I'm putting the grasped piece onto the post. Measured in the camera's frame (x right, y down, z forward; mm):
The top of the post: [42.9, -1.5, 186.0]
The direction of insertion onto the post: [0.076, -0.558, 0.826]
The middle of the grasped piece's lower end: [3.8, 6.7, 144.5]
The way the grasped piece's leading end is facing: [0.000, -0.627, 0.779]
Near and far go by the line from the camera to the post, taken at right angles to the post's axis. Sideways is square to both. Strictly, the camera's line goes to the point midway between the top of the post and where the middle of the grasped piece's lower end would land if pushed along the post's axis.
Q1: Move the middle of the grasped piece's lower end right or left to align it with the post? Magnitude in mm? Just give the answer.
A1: right, 33 mm

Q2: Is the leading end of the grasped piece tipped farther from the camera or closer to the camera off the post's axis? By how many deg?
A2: closer, 5°

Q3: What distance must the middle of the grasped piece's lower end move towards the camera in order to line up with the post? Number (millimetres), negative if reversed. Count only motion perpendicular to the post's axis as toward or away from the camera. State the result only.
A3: -21

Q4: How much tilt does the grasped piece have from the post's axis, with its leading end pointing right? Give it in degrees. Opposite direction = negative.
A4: -4
